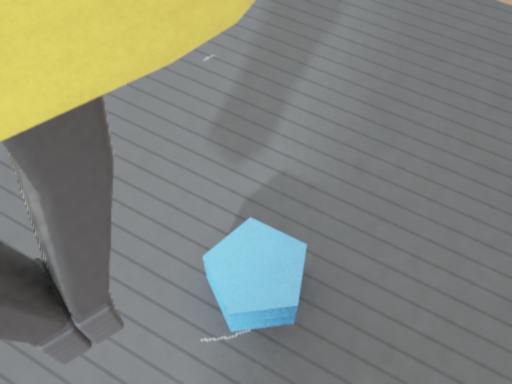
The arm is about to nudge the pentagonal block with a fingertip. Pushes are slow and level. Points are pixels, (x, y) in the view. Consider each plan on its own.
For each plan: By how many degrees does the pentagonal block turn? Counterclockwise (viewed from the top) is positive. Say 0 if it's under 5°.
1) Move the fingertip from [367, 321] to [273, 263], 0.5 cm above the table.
37
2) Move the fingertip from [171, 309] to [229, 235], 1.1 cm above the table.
-43
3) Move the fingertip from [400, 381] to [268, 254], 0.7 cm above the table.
23
